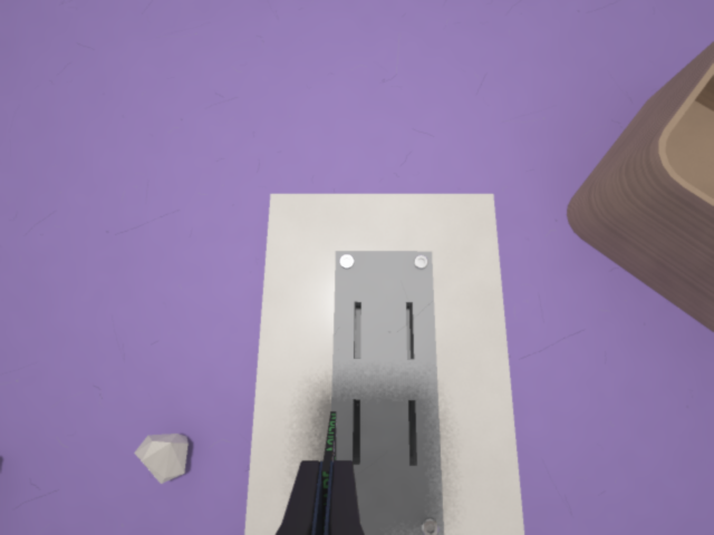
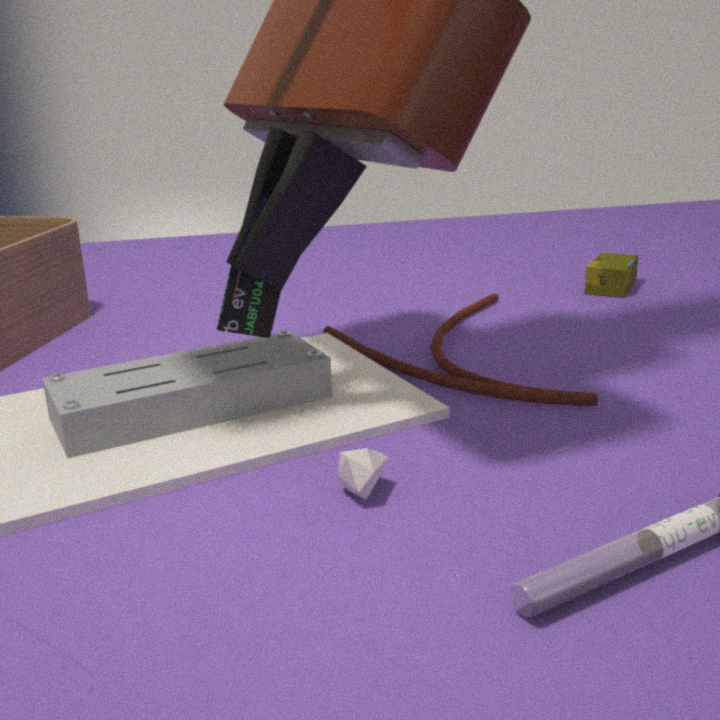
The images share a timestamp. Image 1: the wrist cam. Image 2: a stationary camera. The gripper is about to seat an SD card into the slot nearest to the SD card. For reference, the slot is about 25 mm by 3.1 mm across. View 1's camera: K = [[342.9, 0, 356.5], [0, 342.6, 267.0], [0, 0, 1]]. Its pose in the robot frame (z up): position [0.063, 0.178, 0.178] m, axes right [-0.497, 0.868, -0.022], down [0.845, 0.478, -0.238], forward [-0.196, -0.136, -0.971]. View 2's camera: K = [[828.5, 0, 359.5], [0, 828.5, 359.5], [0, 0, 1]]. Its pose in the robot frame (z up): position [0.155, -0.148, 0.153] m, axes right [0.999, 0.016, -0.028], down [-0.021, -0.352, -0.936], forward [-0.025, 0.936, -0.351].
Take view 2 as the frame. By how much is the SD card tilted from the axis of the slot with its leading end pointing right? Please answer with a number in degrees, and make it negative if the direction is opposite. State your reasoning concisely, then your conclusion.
Leading end at (243, 334)
20 mm back along its center line: (254, 288)
If it were straight, that would be at (239, 288)
The difference has a component of 14.3 px right
At about 2.42 px/mm, that's 14.3 / 2.42 = 5.9 mm
Its back end leans asin(5.9 / 20) = 17° that way, so its leading end points left
So: -17
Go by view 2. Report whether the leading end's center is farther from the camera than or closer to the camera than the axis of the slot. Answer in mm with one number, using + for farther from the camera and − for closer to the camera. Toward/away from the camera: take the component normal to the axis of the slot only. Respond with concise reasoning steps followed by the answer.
Leading end at (243, 334), slot at (239, 367)
Gap along the axis ≈ 17.7 mm
Pushed straight in, it lands at (246, 373)
Its miss has a component of 6.1 px closer to the camera
Scale that way ≈ 0.82 px/mm
Offset = 6.1 / 0.82 = 7.4 mm
So: -7.4
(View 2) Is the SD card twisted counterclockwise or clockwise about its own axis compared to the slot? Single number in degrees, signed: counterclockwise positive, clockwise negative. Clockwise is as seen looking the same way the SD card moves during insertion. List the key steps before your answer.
Across its leading end, its midline runs from (217, 330) to (269, 337)
Matched to the slot, that would run from (217, 330) to (269, 337)
So it's rolled about 0°
So: 0
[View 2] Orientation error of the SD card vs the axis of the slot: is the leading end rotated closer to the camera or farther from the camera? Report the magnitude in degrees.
8° closer
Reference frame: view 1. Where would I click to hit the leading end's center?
(333, 442)
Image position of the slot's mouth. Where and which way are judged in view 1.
(356, 431)
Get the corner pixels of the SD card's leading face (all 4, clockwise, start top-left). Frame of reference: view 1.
(330, 410), (336, 410), (336, 473), (331, 473)
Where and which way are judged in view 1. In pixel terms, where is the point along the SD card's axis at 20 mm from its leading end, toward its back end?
(329, 481)
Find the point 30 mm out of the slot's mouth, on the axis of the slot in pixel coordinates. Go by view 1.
(354, 452)
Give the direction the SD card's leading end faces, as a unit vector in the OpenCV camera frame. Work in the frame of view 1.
[0.00, -0.09, 1.00]
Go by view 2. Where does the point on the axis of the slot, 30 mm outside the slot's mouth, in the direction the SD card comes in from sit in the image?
(234, 301)
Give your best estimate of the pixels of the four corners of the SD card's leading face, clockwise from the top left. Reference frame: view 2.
(216, 329), (268, 337), (270, 338), (218, 330)
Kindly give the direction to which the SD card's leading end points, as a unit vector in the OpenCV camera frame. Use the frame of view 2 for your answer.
[-0.25, 0.95, 0.17]
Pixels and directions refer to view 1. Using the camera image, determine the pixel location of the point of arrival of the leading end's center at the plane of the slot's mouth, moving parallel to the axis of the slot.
(337, 431)
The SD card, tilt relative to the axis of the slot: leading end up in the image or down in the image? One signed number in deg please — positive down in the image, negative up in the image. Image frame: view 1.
-19
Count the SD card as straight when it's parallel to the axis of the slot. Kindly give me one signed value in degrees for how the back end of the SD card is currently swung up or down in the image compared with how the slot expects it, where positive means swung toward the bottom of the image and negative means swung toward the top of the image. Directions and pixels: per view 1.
+19°
